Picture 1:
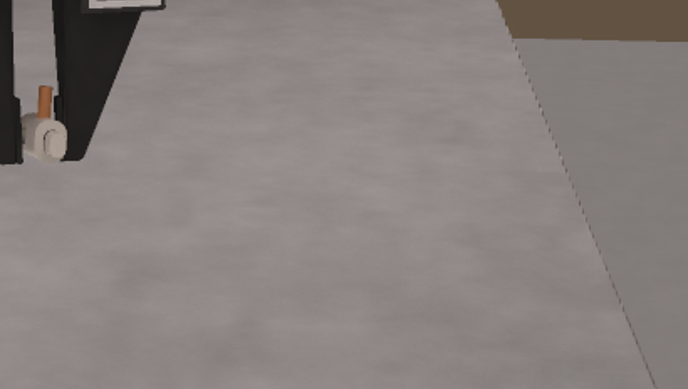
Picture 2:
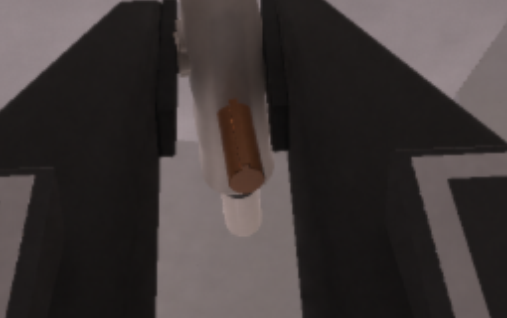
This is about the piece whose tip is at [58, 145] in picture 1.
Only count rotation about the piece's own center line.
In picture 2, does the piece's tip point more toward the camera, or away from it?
Away

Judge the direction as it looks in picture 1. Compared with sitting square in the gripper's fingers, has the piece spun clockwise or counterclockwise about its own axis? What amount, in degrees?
6 degrees clockwise
